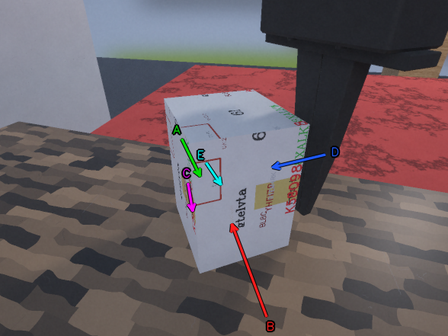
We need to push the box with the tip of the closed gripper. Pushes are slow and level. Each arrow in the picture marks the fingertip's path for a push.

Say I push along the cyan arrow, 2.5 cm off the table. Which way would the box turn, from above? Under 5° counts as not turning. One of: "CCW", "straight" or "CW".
straight
